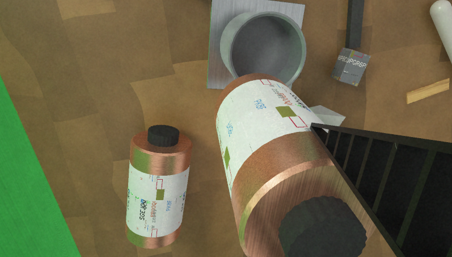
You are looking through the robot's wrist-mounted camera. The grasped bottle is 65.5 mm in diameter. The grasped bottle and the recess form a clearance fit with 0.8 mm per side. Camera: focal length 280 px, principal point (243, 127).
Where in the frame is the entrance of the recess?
(268, 55)

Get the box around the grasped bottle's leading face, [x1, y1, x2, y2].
[216, 75, 290, 144]

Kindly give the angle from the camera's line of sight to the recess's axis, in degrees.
17.5°

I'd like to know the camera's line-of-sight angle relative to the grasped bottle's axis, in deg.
26.6°

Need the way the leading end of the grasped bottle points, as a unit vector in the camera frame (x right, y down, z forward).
[-0.18, -0.44, 0.88]

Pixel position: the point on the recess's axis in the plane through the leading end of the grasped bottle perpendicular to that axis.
(284, 63)

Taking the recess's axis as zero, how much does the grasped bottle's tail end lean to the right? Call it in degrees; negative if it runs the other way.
-0.6

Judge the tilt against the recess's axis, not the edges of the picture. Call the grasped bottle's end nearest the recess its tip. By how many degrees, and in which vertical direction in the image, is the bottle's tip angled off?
4.4° up

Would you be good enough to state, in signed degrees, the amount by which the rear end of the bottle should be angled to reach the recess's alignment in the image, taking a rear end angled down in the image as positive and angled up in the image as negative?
-4.4°

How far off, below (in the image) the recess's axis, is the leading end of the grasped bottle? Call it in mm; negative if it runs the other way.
38.2
